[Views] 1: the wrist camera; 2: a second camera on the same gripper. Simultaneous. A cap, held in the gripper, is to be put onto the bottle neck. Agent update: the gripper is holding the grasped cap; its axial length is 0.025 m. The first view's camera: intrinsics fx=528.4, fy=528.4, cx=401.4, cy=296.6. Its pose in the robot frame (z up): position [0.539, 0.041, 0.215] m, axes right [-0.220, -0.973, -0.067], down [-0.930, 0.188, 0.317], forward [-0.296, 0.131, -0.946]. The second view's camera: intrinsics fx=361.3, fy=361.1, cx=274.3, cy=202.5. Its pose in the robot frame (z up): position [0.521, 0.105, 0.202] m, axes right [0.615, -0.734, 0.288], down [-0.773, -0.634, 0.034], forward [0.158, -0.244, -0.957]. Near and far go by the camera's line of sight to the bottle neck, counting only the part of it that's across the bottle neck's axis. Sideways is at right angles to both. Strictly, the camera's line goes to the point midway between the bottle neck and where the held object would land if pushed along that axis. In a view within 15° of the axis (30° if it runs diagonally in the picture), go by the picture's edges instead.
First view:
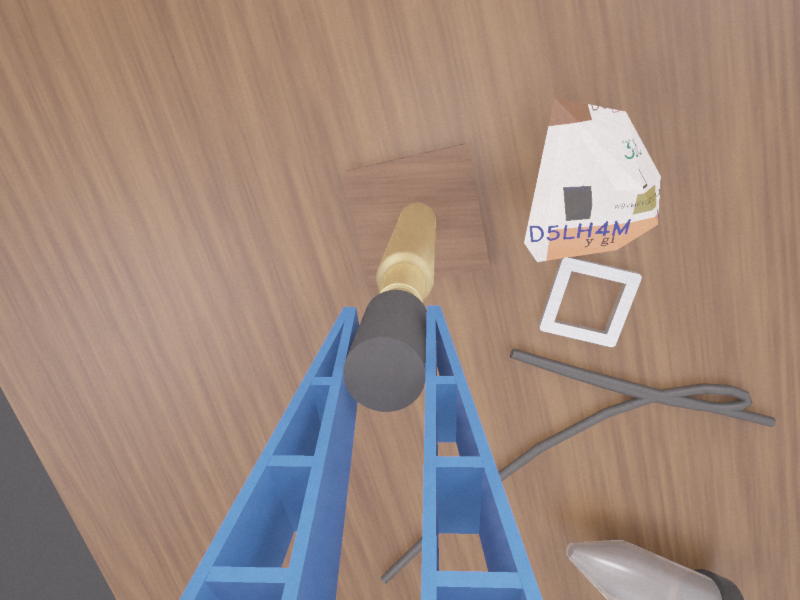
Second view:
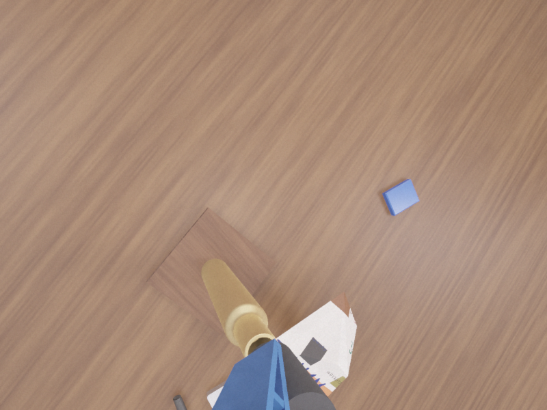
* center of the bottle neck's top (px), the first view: (399, 305)
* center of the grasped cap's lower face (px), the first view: (396, 320)
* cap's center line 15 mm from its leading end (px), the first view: (389, 350)
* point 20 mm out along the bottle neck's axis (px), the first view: (391, 342)
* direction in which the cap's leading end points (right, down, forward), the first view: [0.07, -0.32, 0.95]
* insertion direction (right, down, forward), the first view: [0.07, -0.32, 0.95]
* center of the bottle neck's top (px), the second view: (262, 351)
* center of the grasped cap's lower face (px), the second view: (270, 366)
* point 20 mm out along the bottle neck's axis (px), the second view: (285, 390)
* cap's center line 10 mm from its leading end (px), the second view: (282, 386)
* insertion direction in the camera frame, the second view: [-0.29, -0.03, 0.96]
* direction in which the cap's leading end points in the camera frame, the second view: [-0.29, -0.03, 0.96]
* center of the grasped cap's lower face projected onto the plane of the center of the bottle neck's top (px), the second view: (262, 352)
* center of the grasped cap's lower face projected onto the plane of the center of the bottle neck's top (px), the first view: (399, 306)
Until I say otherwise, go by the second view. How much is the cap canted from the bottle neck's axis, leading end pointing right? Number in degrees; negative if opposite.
0
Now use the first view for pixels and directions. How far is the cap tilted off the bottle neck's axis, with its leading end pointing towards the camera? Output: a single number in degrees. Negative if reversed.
0
